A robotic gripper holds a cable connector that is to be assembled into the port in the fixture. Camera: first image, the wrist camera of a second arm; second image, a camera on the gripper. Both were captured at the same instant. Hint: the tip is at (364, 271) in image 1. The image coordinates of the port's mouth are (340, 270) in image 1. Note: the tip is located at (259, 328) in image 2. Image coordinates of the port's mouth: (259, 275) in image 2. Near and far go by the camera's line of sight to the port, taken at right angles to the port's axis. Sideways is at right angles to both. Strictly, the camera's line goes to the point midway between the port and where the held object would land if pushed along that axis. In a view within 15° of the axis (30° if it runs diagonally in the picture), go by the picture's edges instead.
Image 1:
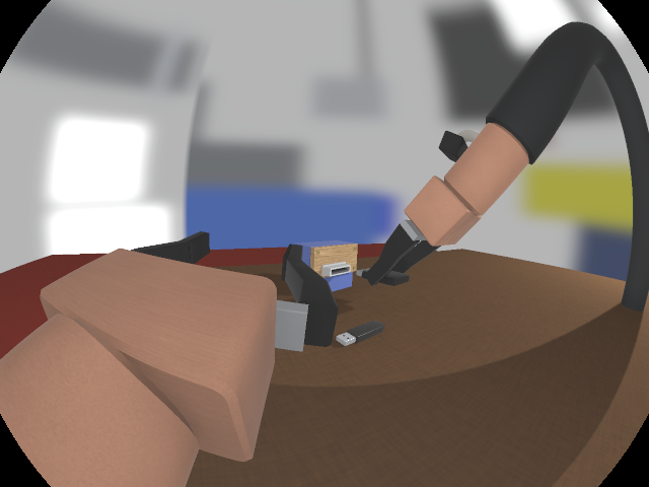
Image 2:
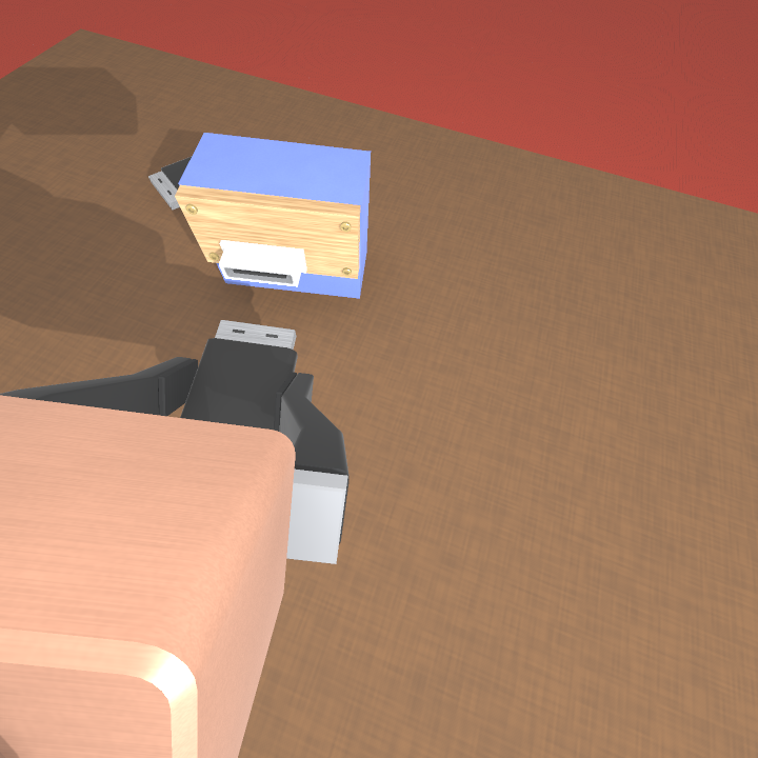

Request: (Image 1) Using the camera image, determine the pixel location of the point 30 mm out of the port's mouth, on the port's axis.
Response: (358, 275)
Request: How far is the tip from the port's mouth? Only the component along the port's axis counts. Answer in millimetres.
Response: 32.0 mm
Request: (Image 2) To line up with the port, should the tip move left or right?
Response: left
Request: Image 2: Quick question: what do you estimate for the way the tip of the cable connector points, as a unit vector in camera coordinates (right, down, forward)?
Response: [0.10, -0.89, 0.44]
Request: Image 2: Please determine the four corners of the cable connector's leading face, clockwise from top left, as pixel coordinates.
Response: (220, 319), (295, 329), (296, 336), (224, 326)
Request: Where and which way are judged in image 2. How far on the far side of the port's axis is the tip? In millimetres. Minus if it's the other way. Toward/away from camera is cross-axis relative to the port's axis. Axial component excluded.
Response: -7.3
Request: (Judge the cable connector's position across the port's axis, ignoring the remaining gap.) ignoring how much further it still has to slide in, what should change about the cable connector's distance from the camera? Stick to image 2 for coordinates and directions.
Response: make it farther
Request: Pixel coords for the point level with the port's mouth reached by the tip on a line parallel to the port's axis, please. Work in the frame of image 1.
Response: (345, 266)
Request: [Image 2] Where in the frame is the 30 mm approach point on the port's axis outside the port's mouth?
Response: (243, 327)
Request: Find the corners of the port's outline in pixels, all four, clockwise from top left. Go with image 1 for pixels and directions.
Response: (331, 269), (349, 266), (349, 270), (331, 274)
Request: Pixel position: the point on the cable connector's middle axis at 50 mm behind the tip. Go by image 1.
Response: (400, 280)
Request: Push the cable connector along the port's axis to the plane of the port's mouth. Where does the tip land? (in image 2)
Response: (275, 271)
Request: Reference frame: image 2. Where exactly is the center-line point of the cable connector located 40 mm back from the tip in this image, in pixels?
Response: (234, 414)
